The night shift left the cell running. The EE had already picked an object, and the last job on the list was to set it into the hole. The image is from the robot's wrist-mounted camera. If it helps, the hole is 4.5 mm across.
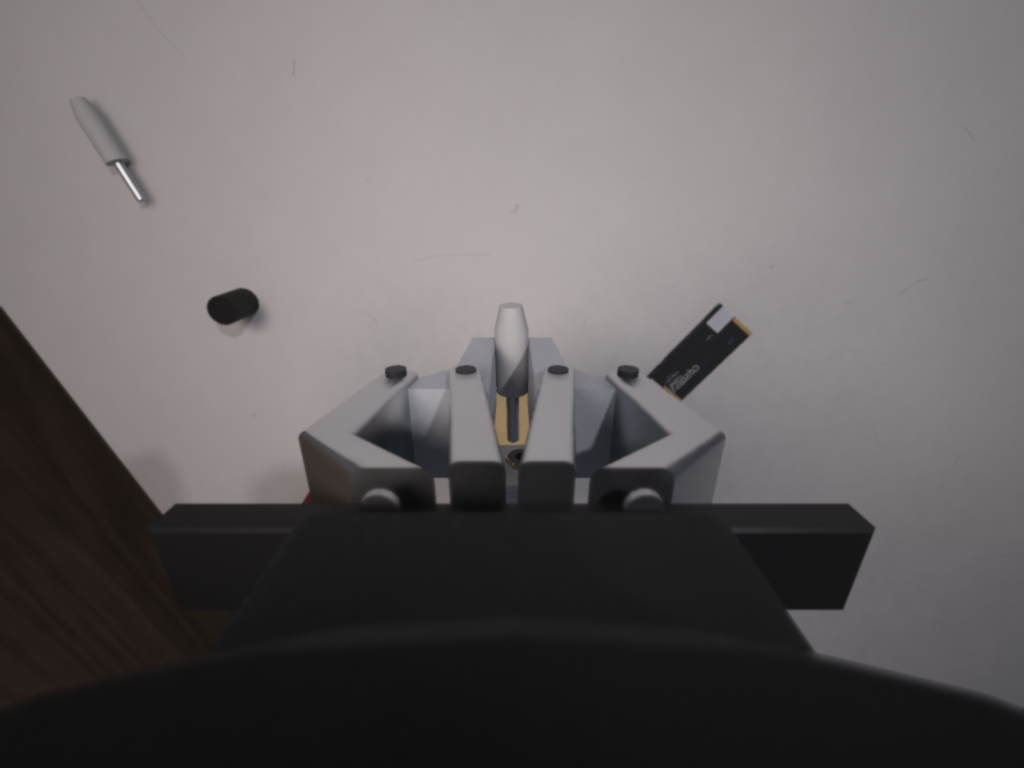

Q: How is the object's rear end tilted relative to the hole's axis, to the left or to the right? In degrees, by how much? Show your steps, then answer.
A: Tip at (513, 440)
30 mm back along its center line: (511, 353)
If it were straight, that would be at (512, 352)
The difference has a component of 1.0 px to the left
At about 3.4 px/mm, that's 1.0 / 3.4 = 0.3 mm
Its rear end leans asin(0.3 / 30) = 1° that way, so its tip points to the right
Answer: 1° left

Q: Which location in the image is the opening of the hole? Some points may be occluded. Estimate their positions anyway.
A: (521, 456)

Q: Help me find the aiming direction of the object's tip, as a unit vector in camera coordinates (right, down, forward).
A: [0.02, 0.90, 0.43]

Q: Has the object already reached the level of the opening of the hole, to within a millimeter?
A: no

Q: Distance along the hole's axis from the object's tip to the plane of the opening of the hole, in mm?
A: 7.7 mm

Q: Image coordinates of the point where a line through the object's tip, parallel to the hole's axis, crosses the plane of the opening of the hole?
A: (513, 460)
